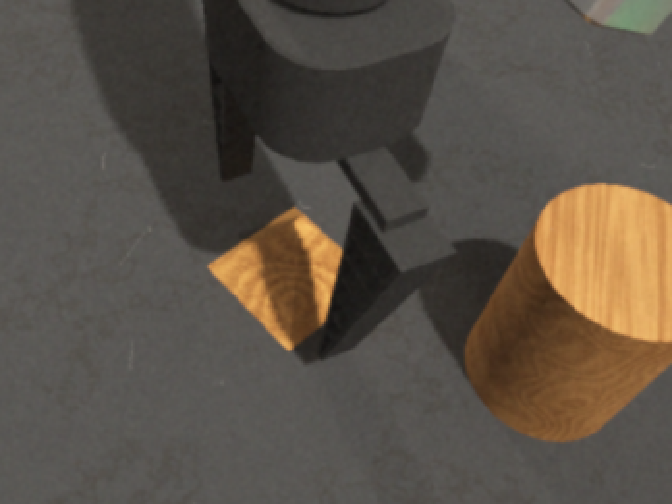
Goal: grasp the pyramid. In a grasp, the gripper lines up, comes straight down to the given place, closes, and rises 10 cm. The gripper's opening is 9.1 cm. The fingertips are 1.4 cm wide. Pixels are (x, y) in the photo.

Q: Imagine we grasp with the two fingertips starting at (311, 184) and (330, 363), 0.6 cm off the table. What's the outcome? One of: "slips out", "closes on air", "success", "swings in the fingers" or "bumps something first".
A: slips out
